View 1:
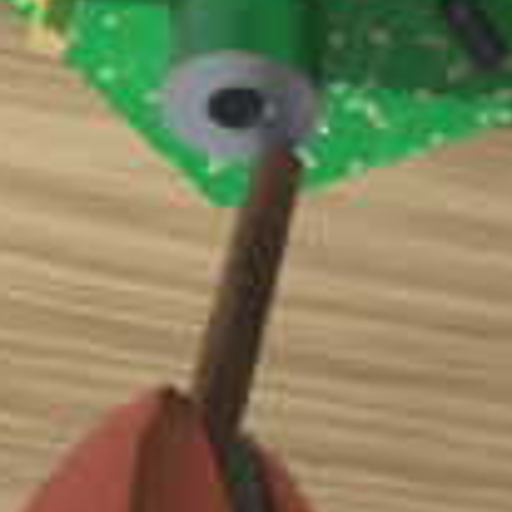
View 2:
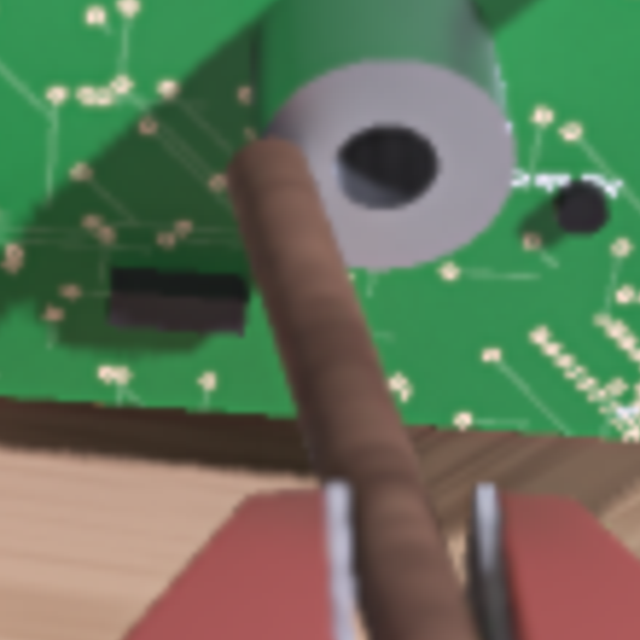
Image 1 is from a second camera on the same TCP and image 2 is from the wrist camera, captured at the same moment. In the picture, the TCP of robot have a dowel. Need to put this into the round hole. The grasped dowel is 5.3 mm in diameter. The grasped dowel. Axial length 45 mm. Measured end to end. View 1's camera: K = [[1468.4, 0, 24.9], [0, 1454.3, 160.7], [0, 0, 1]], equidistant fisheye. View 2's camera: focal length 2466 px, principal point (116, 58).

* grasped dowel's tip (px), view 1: (277, 164)
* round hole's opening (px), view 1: (239, 108)
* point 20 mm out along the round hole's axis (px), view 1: (222, 275)
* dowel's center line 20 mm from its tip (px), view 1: (238, 317)
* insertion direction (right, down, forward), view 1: [0.16, -0.77, 0.61]
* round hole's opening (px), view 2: (385, 167)
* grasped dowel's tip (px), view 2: (267, 173)
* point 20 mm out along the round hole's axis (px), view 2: (413, 379)
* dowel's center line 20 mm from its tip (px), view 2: (334, 375)
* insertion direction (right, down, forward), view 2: [0.01, -0.55, 0.83]
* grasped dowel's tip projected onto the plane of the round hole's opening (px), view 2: (266, 157)
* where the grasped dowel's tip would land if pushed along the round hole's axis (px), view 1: (278, 152)

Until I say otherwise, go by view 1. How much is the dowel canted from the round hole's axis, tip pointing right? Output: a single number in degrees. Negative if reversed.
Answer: +7

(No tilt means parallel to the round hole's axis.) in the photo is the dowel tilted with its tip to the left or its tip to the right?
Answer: right

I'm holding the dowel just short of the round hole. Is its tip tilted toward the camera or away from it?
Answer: Away from the camera.

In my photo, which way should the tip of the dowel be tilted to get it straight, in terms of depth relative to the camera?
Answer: Toward the camera

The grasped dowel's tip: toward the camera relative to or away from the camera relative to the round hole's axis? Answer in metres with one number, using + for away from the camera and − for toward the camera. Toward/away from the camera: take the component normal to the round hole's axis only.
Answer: +0.0062

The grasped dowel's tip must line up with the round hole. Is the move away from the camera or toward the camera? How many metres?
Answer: 0.0062 m toward
